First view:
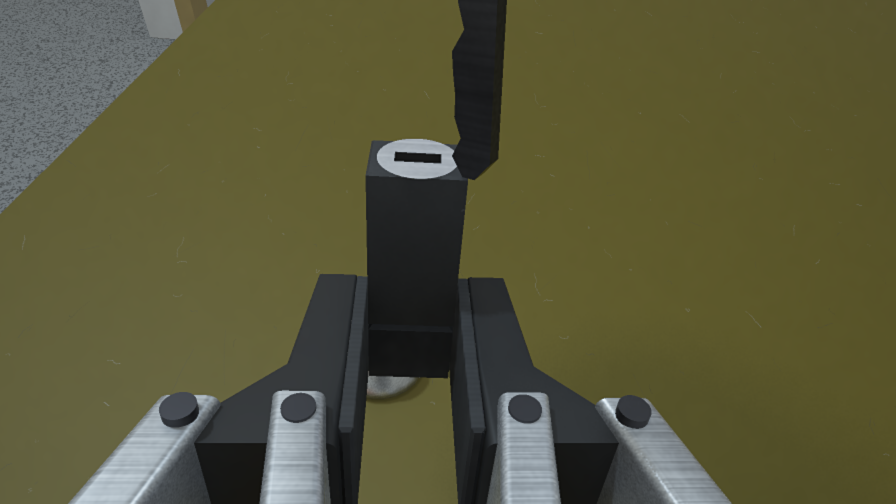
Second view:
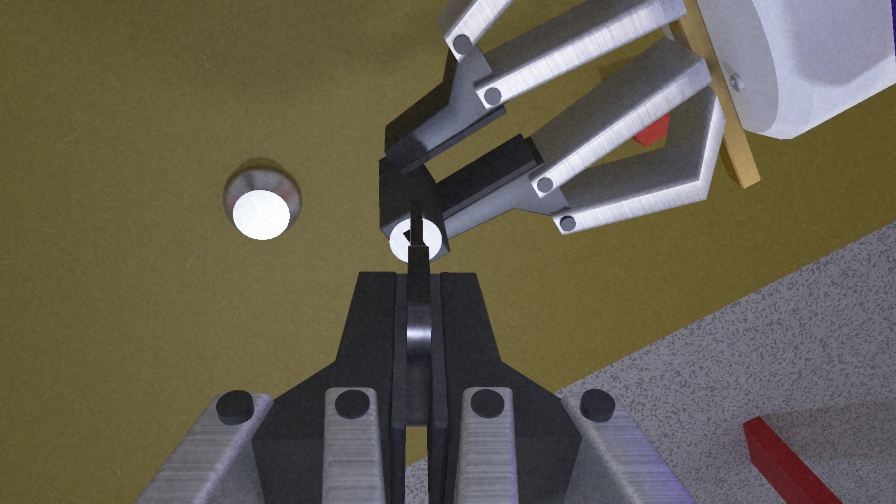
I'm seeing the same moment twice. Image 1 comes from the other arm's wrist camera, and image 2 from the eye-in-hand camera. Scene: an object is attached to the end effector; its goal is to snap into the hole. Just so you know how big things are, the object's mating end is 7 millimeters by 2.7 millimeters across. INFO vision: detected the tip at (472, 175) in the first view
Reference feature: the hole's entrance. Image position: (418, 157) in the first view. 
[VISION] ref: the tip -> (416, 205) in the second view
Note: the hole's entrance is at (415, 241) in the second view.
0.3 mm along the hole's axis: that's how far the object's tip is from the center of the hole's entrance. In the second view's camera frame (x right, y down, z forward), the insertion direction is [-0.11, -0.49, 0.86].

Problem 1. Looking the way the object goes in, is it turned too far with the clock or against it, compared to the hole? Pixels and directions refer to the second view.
With it
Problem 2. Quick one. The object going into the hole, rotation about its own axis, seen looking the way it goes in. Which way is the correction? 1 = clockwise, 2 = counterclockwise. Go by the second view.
2
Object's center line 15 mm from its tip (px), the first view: (475, 76)
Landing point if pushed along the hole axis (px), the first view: (472, 177)
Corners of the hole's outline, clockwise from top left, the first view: (394, 151), (441, 154), (441, 163), (393, 161)
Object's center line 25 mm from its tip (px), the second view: (416, 268)
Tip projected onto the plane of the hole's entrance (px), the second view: (415, 205)
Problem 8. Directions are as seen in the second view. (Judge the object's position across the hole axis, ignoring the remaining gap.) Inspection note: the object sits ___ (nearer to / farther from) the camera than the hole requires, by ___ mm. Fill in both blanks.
Nearer to, 9.9 mm
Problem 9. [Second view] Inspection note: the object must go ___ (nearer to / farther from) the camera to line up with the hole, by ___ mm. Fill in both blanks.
Farther from, 9.9 mm
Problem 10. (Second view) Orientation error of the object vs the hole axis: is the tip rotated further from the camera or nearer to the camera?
Nearer
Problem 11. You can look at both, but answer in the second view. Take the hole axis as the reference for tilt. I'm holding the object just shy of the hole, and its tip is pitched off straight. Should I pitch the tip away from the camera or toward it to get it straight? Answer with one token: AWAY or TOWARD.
AWAY
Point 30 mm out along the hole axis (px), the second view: (424, 311)
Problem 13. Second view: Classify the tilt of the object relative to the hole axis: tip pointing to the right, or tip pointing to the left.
Right
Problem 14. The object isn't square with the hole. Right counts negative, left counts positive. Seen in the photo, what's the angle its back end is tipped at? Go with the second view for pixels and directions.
4°
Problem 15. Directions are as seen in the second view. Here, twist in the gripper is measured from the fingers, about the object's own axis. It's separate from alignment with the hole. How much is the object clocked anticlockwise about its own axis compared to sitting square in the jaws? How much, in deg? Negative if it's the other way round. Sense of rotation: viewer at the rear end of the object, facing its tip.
0
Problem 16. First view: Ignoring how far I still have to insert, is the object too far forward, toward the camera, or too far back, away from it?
It's too far forward.
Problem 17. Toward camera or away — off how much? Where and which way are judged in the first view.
4.9 mm toward the camera.
